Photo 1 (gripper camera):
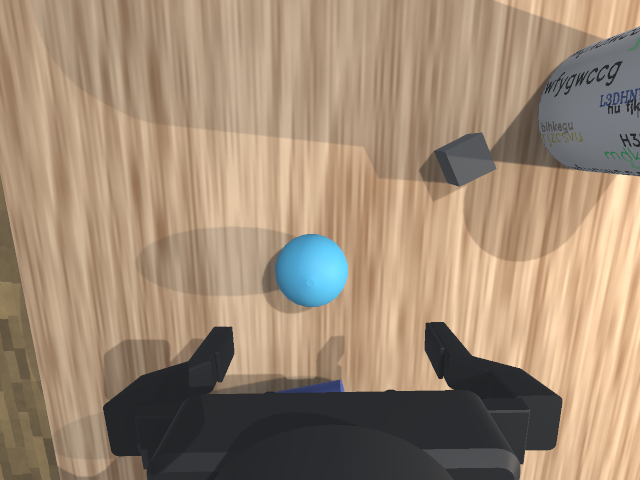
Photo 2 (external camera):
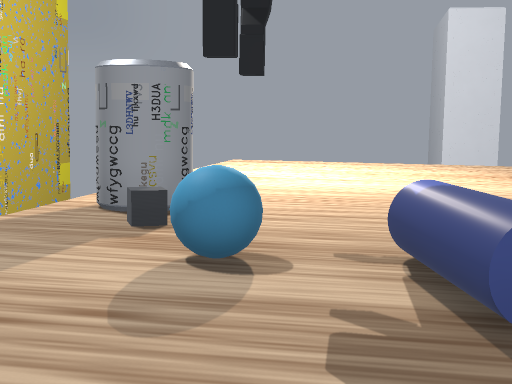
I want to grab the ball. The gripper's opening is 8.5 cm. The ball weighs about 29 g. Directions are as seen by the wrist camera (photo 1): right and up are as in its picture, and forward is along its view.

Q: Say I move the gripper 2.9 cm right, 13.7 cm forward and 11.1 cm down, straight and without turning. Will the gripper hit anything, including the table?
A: Yes.

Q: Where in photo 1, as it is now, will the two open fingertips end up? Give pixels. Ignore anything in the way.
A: (308, 431) and (413, 430)

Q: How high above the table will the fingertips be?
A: -1.4 cm

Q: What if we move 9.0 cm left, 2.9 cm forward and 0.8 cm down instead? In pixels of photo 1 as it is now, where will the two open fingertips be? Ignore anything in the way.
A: (75, 339) and (236, 336)

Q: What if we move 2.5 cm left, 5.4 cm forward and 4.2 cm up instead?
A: (211, 244) and (356, 241)
